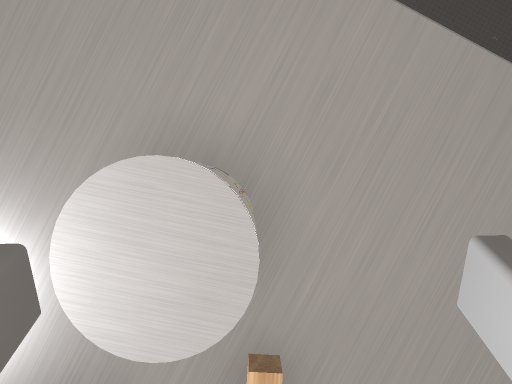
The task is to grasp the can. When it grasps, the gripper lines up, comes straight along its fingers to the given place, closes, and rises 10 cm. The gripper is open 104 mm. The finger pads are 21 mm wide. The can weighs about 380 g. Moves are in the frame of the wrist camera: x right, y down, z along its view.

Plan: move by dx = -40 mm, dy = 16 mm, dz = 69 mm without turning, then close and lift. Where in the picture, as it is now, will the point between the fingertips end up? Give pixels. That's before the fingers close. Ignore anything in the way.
(153, 284)

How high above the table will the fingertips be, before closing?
91 mm

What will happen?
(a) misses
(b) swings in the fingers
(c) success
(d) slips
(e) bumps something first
c

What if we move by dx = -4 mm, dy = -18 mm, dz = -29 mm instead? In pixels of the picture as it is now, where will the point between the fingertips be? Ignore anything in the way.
(225, 205)

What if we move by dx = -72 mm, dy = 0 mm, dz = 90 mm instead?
(90, 238)

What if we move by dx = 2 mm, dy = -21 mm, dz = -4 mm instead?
(260, 192)
